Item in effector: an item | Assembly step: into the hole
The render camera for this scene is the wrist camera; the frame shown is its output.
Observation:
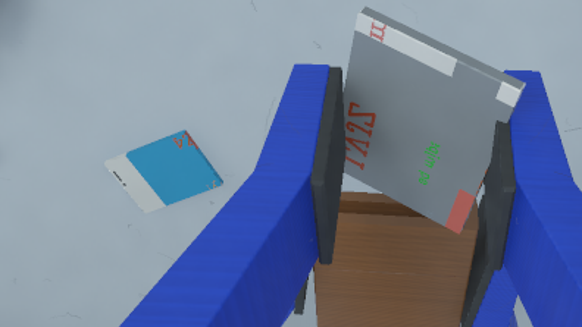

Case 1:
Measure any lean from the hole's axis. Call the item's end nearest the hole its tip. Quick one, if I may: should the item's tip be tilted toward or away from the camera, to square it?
Toward

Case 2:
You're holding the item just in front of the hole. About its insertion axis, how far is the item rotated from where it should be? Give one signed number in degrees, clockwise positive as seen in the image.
+25.1°

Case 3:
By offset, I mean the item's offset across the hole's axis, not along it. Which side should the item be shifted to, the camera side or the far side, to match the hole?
The far side, 4.3 mm.

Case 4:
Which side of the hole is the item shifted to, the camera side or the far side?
The camera side, 4.3 mm.

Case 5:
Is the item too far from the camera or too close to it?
Too close to the camera, by 4.3 mm.

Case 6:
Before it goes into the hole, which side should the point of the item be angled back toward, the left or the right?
It should be angled back toward the right.

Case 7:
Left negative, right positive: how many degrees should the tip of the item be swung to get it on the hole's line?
8.3°

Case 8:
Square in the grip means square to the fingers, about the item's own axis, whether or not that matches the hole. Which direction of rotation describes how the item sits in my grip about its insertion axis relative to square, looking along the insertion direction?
Clockwise
